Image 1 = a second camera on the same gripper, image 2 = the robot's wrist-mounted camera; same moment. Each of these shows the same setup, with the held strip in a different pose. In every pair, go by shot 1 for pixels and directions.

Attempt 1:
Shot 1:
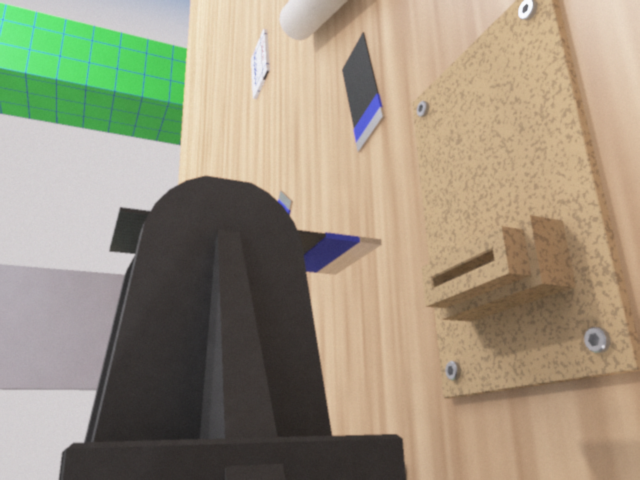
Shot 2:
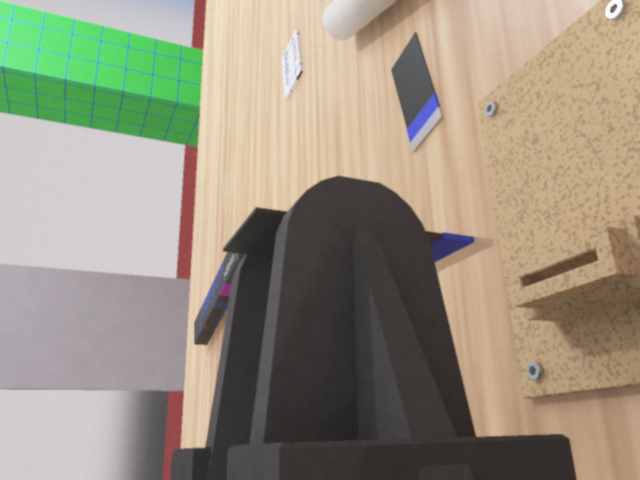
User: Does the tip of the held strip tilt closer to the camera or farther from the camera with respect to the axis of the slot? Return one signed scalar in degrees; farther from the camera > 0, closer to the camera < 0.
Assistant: 0.0
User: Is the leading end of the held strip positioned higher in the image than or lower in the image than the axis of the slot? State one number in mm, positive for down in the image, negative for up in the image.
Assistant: 0
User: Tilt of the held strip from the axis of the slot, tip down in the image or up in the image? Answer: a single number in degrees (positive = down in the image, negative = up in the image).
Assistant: 0.0
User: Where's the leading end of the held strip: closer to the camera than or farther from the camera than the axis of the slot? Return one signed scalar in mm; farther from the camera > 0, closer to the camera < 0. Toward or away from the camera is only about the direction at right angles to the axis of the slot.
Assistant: 0
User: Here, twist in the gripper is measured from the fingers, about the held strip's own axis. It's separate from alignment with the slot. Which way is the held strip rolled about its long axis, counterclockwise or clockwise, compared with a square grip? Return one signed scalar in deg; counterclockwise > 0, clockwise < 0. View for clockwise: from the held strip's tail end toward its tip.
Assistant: 0.0
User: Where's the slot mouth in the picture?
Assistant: [460, 269]
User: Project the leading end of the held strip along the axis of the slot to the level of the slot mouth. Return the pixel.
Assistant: [460, 269]
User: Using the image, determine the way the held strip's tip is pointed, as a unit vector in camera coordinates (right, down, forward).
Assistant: [0.91, 0.11, 0.39]

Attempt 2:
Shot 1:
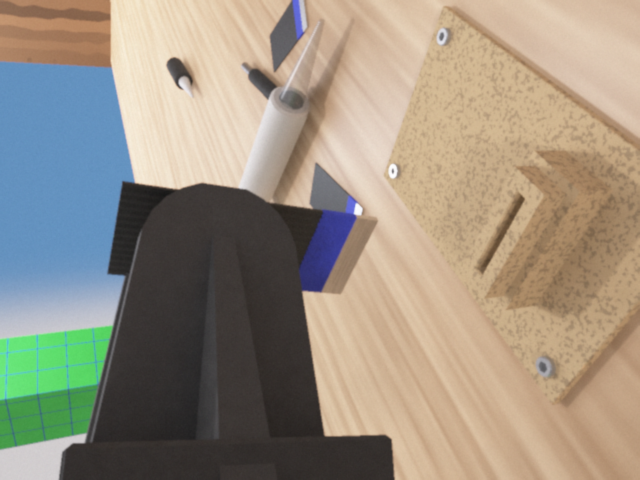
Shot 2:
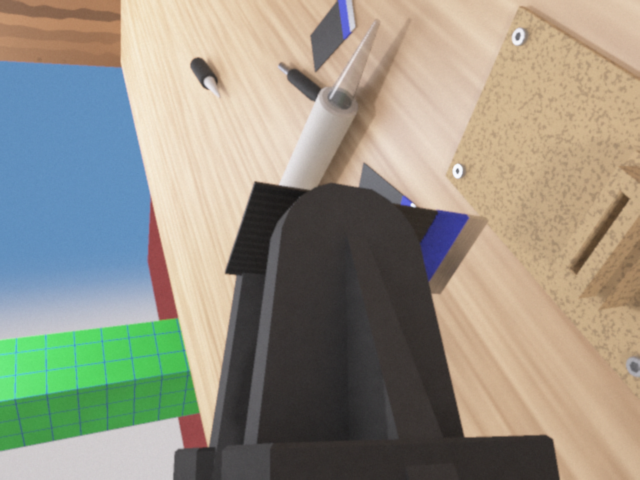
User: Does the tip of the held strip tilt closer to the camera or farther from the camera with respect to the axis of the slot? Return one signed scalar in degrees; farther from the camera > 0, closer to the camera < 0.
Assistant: -0.4
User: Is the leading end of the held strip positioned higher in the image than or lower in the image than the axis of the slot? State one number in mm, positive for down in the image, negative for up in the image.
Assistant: 2
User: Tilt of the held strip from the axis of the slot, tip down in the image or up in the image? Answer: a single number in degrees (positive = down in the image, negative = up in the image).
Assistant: 10.3
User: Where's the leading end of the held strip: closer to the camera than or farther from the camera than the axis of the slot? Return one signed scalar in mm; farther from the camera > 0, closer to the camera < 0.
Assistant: 6
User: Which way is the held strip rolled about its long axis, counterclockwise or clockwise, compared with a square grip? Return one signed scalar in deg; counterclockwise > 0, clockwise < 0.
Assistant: 29.7
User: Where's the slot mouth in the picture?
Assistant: [498, 235]
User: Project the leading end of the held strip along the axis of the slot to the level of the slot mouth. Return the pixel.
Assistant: [479, 246]
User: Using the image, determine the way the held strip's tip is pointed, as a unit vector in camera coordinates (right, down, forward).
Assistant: [0.91, 0.11, 0.39]

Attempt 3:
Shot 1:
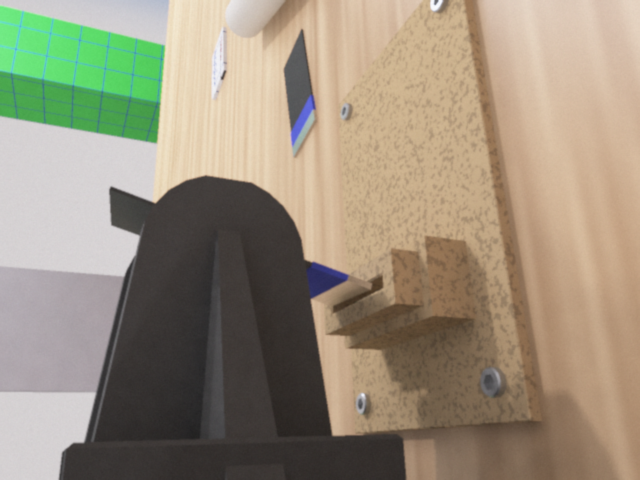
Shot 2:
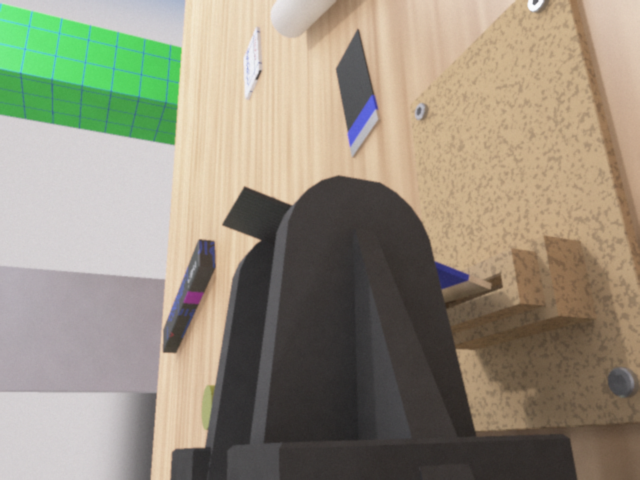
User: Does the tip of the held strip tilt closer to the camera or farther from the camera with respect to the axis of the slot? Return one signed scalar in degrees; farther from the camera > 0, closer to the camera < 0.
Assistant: -7.9
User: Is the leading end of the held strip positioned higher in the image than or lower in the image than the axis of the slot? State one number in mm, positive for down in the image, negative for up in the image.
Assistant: 0
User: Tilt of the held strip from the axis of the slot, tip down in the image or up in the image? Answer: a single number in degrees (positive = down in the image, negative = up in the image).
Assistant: 14.8
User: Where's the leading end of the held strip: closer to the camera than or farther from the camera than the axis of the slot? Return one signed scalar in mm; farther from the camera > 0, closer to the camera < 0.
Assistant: 0
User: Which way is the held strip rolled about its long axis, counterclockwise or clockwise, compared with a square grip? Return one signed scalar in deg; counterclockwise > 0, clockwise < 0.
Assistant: -6.1
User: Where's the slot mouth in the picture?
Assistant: [354, 295]
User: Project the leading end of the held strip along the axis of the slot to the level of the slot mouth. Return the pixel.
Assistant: [355, 296]
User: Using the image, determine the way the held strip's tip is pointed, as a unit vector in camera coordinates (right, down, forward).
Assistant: [0.91, 0.36, 0.22]

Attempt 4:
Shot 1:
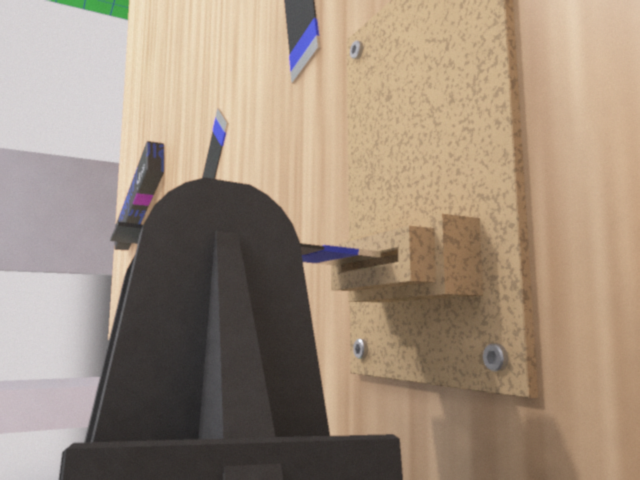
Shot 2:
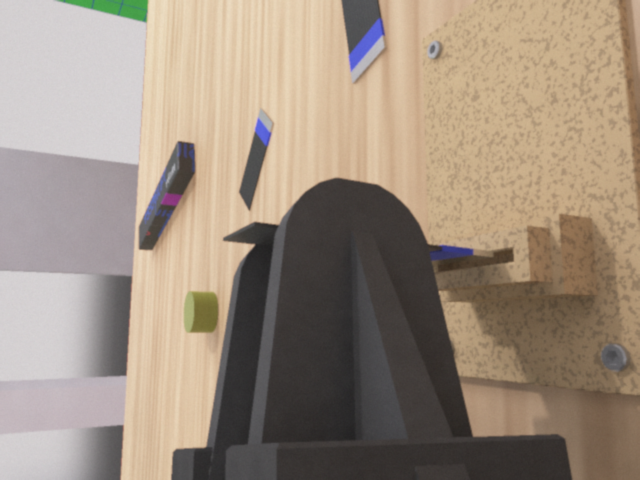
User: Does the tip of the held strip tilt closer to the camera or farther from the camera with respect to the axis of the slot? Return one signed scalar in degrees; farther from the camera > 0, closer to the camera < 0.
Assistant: -4.4
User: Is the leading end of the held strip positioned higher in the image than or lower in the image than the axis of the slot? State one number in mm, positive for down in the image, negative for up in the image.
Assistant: 0
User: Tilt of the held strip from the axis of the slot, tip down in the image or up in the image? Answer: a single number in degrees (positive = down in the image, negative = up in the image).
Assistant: 2.4
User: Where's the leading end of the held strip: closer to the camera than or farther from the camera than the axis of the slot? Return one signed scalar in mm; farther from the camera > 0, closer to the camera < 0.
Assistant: 2
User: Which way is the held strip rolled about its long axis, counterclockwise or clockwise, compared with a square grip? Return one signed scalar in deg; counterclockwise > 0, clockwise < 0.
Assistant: -12.5
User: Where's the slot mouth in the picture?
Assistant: [365, 261]
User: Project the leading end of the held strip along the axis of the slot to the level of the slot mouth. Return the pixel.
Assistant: [359, 259]
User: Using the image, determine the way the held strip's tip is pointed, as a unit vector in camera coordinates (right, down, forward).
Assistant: [0.91, 0.11, 0.39]

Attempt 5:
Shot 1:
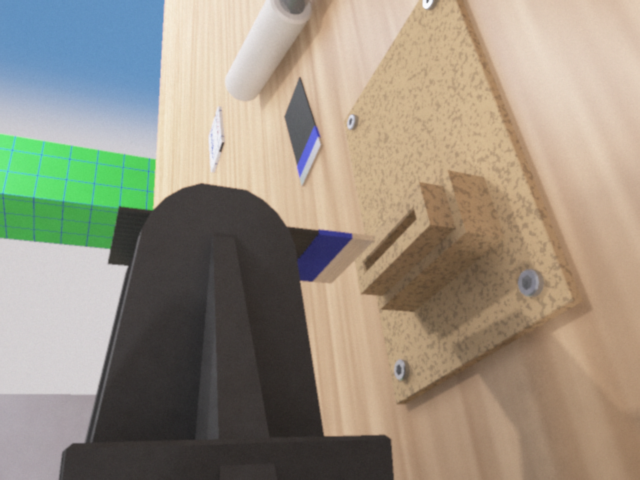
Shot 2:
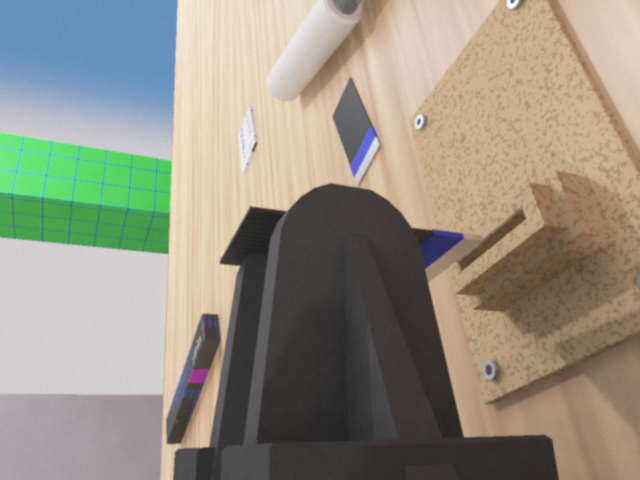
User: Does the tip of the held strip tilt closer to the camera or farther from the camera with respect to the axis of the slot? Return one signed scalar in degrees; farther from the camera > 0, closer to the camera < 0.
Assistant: -0.1
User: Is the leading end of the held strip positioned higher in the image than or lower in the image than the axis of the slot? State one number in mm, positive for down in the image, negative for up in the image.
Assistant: 4
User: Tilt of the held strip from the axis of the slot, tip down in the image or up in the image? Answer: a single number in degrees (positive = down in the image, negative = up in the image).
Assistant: -0.5
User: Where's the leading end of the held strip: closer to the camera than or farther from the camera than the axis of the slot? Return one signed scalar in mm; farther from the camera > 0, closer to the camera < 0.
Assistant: 2
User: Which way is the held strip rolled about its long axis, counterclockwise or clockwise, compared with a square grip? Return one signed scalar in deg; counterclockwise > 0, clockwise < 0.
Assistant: 8.7
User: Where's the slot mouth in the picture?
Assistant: [387, 242]
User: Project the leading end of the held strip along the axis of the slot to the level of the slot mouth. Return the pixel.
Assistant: [379, 264]
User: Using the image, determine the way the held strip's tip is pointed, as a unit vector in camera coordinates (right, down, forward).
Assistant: [0.92, 0.11, 0.39]

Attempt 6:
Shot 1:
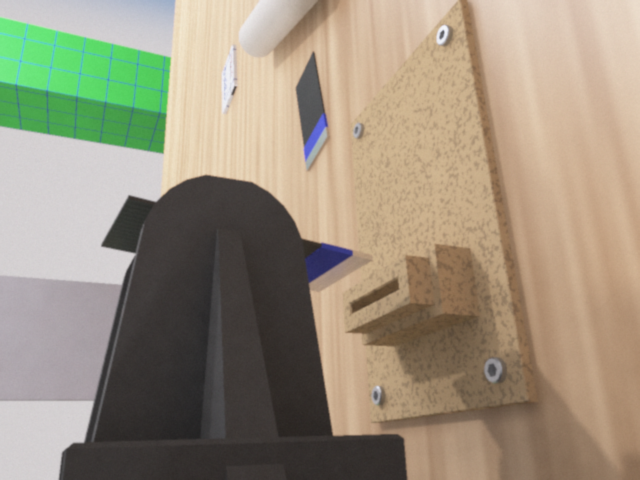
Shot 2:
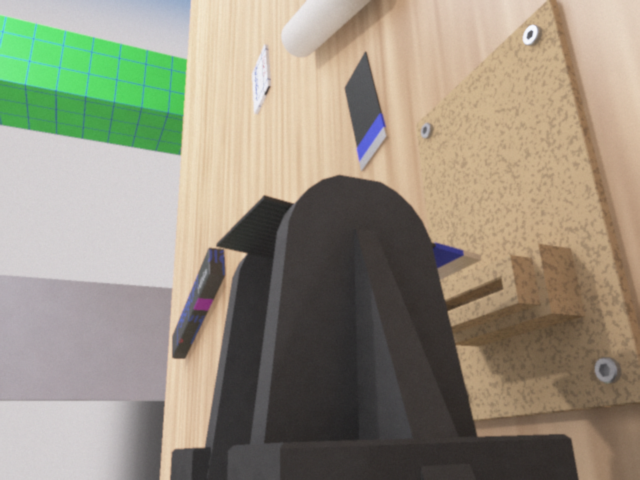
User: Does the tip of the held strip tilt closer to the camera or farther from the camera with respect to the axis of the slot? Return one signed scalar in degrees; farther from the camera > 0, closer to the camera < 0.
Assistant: 5.4
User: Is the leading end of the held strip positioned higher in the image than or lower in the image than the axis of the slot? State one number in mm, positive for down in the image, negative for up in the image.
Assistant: -4
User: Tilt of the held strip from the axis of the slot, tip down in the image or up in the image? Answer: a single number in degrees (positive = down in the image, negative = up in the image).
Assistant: 6.0
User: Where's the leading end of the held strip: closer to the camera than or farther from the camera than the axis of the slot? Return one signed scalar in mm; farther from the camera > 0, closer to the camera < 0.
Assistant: -3
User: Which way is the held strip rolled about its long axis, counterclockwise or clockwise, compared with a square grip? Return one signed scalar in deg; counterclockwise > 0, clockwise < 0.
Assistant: 4.6
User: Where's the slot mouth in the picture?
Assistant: [372, 297]
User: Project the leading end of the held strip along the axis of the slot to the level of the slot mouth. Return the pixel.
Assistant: [382, 278]
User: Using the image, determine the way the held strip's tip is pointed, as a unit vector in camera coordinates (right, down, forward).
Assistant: [0.86, 0.22, 0.46]
